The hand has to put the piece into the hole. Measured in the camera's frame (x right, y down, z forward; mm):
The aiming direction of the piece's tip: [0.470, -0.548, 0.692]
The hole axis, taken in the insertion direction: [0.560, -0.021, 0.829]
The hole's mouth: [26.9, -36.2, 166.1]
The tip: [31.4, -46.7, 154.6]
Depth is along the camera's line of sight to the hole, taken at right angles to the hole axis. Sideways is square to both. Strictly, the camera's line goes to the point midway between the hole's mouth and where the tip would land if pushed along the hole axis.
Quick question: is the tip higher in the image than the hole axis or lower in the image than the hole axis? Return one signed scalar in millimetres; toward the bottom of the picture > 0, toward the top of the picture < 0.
-14.3
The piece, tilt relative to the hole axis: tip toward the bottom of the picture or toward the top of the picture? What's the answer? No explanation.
Up
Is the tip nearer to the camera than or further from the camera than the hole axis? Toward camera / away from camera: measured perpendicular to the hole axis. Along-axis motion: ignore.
Nearer
